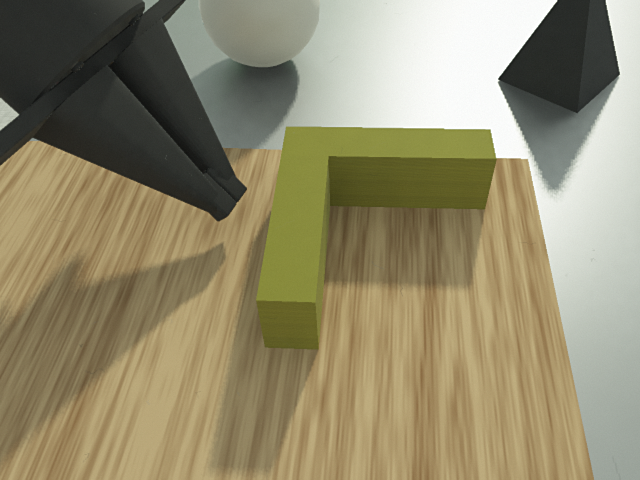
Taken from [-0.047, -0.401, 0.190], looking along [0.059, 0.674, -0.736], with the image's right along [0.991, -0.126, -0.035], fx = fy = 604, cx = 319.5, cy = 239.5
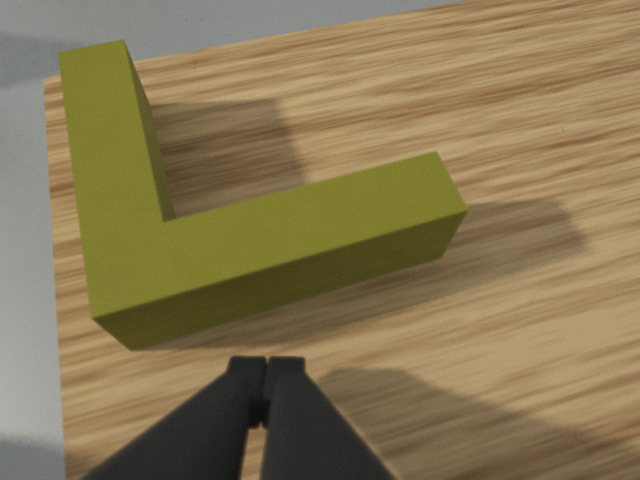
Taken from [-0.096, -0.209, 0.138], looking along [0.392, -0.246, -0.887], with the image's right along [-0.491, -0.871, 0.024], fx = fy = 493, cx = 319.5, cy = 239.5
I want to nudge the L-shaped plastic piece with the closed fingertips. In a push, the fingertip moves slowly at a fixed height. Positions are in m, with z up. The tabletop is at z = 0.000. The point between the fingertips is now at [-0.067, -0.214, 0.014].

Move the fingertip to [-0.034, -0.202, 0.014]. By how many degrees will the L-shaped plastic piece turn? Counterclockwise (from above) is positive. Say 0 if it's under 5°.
-12

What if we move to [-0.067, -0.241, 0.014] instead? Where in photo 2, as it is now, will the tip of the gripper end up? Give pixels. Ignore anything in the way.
[359, 319]

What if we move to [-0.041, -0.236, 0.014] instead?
[295, 251]

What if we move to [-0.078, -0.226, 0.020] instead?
[334, 382]

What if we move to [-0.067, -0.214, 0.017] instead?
[267, 366]
